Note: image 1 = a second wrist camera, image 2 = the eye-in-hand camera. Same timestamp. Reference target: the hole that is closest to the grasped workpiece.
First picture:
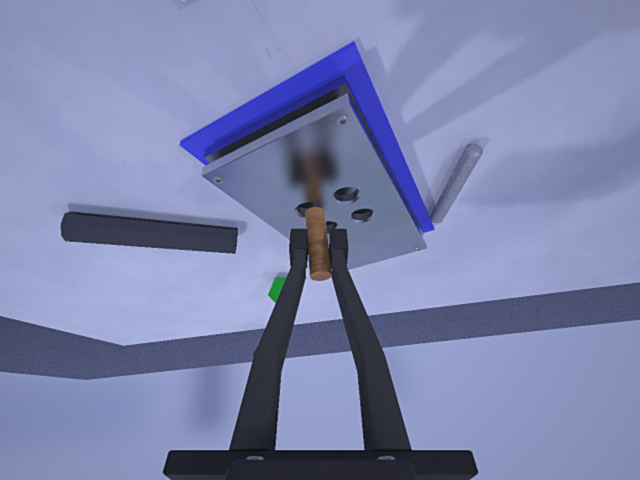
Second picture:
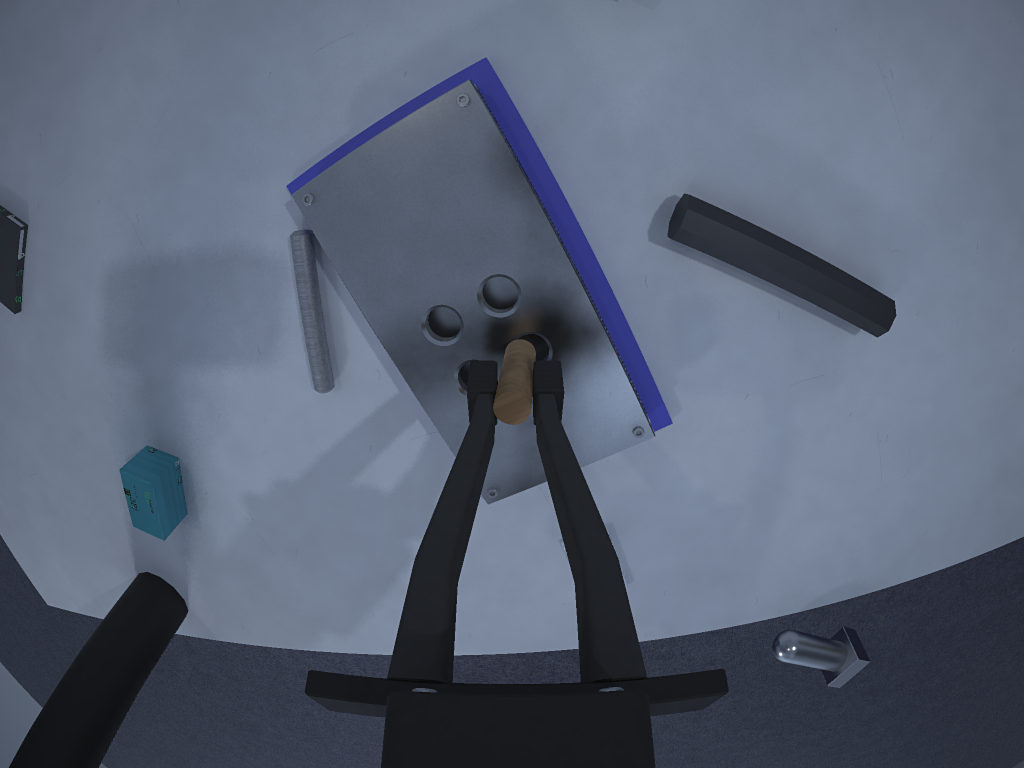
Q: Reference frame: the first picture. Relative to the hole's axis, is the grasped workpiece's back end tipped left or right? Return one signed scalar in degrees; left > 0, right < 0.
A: 0
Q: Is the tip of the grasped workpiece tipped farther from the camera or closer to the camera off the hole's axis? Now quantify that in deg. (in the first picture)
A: 3 degrees farther
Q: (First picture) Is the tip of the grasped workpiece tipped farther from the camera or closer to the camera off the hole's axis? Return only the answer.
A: farther
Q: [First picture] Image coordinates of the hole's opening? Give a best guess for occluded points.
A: (308, 210)
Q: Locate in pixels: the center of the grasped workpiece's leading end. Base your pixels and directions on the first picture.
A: (315, 212)
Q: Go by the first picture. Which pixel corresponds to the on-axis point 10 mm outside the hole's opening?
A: (309, 225)
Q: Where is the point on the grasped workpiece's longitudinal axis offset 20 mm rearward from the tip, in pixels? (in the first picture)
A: (317, 242)
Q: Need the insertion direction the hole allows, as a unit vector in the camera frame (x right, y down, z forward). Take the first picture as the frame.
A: [-0.07, -0.88, 0.47]
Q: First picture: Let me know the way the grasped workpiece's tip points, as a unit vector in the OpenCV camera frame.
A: [-0.08, -0.85, 0.52]
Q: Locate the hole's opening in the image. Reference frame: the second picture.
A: (530, 352)
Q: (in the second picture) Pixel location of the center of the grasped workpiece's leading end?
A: (520, 353)
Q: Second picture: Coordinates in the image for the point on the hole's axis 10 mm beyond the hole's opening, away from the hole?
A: (529, 362)
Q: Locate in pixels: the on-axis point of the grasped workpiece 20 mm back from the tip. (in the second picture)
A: (516, 378)
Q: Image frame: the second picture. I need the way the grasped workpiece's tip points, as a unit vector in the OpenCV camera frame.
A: [0.08, -0.45, 0.89]
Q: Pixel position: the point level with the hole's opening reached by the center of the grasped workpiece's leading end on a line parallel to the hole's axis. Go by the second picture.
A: (520, 351)
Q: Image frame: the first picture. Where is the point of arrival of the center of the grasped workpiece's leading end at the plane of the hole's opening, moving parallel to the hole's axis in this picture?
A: (314, 210)
